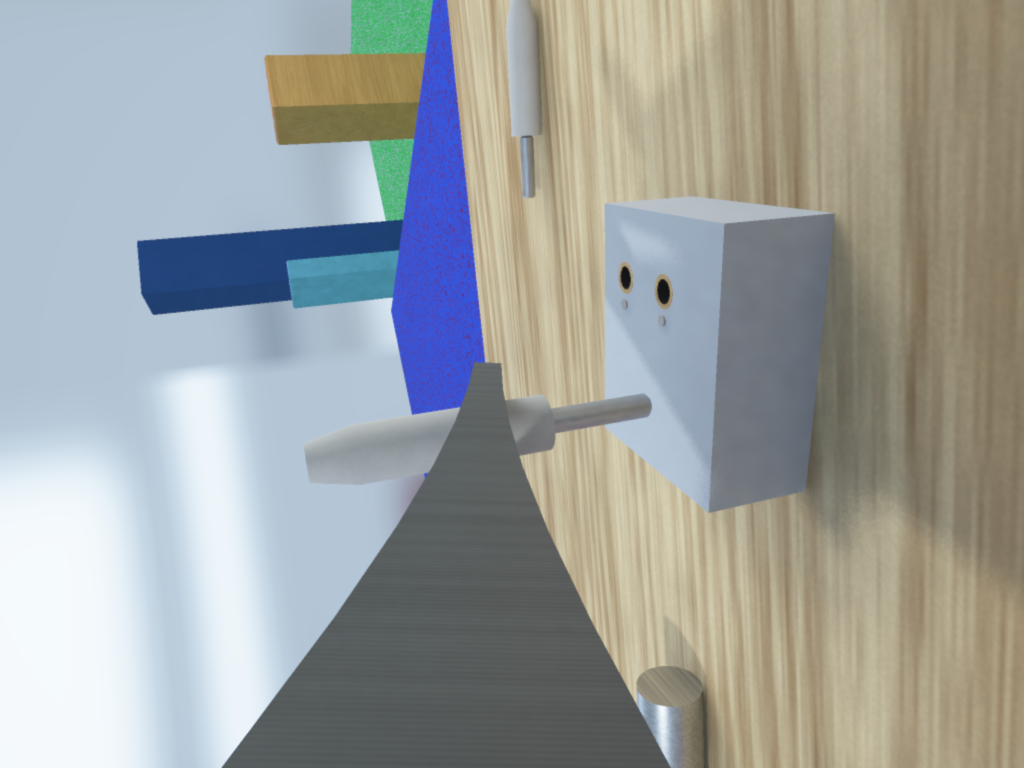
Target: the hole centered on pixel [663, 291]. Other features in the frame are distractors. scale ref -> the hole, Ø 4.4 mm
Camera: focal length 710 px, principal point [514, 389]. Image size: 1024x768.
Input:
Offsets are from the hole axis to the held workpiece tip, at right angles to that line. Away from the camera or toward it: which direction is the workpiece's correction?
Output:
Away from the camera.

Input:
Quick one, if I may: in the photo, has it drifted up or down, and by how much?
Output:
Down, 18.2 mm
